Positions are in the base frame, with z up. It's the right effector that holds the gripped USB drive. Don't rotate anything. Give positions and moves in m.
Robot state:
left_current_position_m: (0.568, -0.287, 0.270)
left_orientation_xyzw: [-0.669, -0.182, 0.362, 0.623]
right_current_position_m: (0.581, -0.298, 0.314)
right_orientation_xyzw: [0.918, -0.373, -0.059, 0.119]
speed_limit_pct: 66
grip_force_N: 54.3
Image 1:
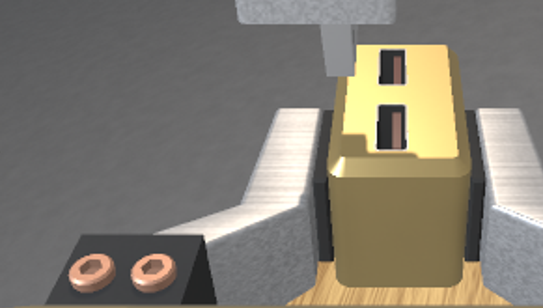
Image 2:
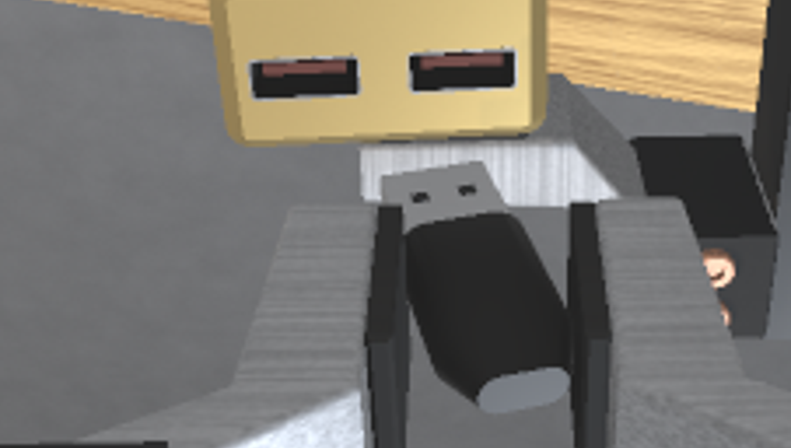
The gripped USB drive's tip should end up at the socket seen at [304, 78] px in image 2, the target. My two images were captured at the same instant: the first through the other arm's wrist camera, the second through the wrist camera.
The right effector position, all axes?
(0.581, -0.298, 0.314)

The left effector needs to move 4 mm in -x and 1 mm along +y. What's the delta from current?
(-0.004, 0.001, 0.000)
